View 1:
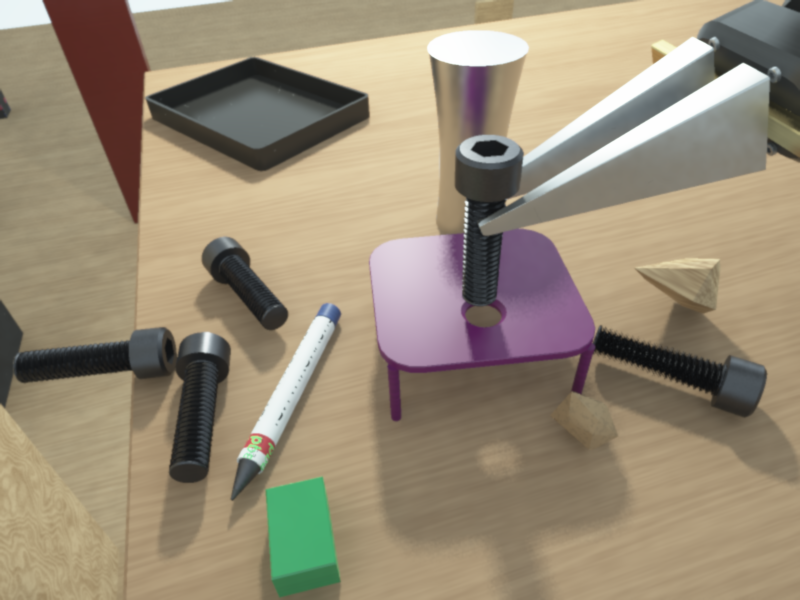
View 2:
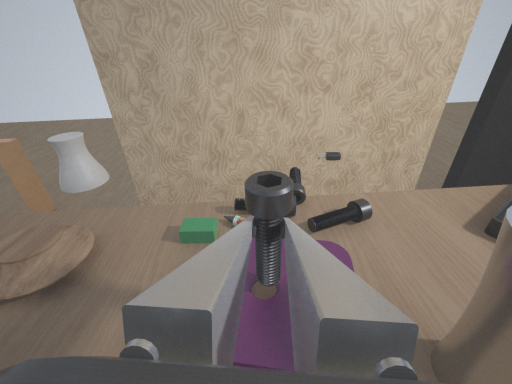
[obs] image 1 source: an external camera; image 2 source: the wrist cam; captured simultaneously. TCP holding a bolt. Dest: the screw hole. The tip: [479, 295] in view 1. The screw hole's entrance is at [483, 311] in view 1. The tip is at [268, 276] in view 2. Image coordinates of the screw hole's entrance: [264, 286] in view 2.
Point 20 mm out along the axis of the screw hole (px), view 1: [486, 277]
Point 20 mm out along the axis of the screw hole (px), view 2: [263, 265]

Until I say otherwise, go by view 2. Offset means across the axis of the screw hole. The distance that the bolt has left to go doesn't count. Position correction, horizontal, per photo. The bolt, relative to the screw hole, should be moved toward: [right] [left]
Left

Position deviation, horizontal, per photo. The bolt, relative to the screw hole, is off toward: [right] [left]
Right
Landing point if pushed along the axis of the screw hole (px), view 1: [478, 307]
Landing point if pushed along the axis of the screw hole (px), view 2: [268, 284]
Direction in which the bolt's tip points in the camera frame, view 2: [0.02, 0.85, 0.52]
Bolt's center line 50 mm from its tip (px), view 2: [268, 214]

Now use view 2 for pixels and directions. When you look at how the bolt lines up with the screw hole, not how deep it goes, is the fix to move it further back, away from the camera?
No

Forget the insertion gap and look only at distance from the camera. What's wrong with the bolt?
Too far from the camera.

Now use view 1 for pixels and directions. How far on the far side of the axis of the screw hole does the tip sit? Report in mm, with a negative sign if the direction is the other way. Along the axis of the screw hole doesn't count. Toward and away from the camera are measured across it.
2.1
